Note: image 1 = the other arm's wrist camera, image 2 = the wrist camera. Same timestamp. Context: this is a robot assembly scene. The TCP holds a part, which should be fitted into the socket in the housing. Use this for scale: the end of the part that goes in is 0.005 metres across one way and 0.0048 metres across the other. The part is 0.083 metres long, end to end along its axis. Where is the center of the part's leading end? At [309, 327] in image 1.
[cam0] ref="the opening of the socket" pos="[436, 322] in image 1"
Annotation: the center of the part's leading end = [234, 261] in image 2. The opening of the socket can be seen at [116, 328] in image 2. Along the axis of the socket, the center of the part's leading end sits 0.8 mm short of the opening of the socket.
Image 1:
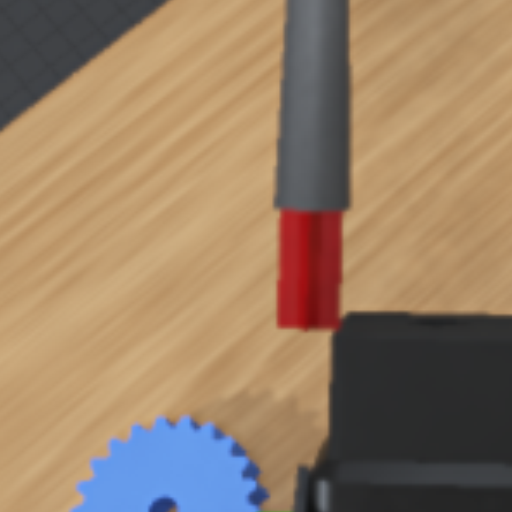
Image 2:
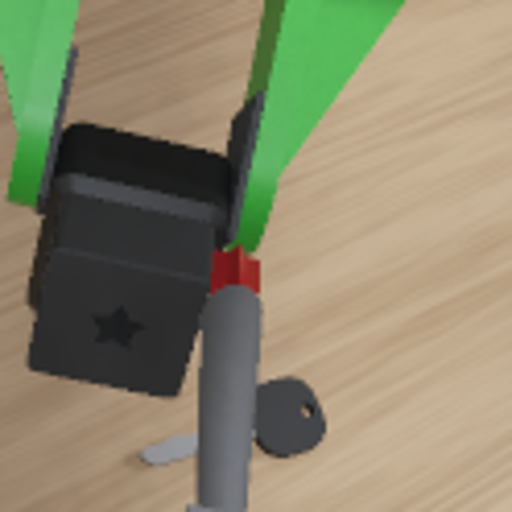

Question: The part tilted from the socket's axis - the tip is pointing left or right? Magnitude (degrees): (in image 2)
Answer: 0°

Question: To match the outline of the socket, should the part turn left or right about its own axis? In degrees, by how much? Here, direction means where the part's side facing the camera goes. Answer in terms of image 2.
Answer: 0°

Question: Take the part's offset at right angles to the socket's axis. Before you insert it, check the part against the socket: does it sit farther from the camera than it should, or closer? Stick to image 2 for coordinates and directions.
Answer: Closer

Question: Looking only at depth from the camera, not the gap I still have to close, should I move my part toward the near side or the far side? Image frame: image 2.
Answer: Toward the far side.

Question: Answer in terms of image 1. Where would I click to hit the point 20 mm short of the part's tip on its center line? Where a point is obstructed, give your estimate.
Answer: [316, 76]

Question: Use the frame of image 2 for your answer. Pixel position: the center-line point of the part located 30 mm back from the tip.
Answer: [224, 459]

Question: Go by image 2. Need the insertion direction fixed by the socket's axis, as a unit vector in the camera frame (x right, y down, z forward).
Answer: [0.02, -0.62, 0.78]

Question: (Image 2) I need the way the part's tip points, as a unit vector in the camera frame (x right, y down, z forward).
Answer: [0.02, -0.62, 0.78]

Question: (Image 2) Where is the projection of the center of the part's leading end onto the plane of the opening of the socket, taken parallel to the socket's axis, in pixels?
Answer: [235, 256]

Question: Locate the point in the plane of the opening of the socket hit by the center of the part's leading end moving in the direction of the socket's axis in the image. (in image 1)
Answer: [309, 338]

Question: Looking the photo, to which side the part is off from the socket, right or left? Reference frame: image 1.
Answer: Left

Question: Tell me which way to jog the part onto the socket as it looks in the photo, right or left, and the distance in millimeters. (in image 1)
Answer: Right, 11 millimeters

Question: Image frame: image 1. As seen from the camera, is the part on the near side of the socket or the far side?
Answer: near
